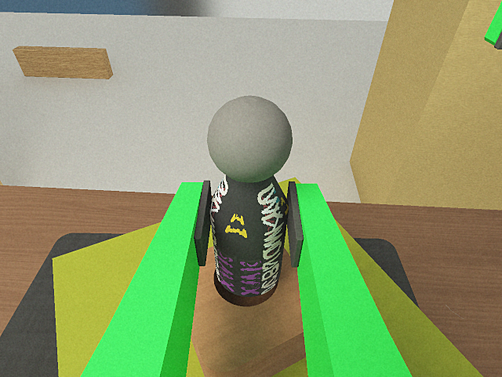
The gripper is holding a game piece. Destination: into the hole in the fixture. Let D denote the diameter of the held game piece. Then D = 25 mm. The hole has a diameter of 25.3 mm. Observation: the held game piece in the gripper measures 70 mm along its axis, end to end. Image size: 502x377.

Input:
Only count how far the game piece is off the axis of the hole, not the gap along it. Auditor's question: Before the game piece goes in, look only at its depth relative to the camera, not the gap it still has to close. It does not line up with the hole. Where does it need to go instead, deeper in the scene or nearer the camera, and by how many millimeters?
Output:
Nearer the camera, 2 mm
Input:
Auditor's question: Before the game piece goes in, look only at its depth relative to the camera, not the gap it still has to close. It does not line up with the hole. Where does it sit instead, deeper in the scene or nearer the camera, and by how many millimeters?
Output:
Deeper in the scene, 2 mm
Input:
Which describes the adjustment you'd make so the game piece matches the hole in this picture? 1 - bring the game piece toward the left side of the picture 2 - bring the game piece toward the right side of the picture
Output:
1
